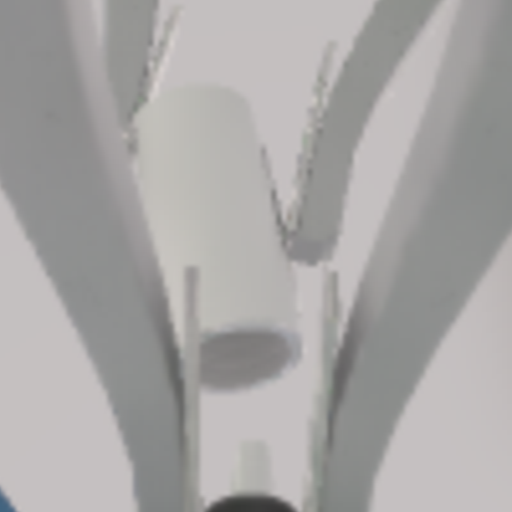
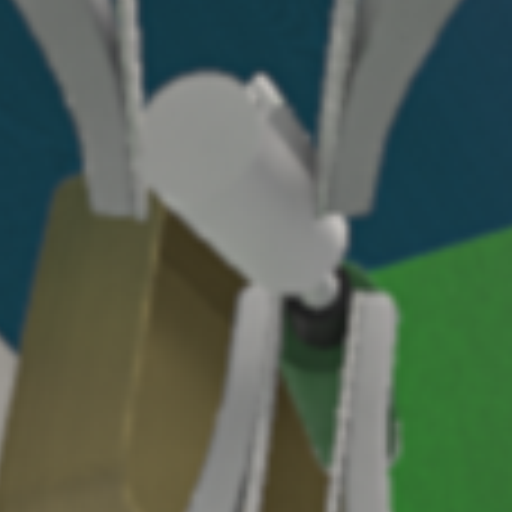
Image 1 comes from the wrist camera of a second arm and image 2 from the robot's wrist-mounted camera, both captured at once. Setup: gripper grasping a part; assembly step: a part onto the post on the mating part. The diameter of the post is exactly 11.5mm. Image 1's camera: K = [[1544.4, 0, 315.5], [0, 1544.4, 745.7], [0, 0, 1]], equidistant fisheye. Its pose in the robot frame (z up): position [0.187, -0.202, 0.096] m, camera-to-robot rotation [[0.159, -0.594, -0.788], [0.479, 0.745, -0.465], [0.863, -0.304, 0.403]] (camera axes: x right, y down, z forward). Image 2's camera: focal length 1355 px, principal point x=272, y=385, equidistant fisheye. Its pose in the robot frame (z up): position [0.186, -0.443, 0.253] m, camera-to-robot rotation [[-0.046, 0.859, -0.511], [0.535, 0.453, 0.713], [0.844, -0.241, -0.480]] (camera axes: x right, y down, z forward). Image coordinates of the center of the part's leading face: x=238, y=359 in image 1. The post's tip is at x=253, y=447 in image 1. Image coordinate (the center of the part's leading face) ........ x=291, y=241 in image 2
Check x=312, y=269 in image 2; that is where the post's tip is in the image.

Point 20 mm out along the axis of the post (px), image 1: x=257, y=304
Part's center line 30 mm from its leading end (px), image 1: x=200, y=163
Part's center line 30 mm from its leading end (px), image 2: x=216, y=158
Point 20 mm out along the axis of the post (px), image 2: x=299, y=218
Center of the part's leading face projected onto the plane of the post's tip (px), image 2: x=299, y=269
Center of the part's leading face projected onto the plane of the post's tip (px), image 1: x=236, y=446

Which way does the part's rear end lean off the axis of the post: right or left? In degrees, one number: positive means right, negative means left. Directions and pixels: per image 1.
-10.9

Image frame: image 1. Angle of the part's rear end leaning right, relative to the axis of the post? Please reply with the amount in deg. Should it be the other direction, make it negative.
-10.9

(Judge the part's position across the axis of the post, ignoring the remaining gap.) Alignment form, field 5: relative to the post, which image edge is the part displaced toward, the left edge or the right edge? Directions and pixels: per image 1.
Left edge

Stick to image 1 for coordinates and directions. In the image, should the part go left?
No

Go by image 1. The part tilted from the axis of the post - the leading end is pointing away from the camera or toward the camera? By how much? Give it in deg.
Away, 2.2°

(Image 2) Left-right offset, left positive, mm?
1.9 mm

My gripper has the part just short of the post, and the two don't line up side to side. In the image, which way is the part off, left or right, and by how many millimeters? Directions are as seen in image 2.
Left, 1.9 mm
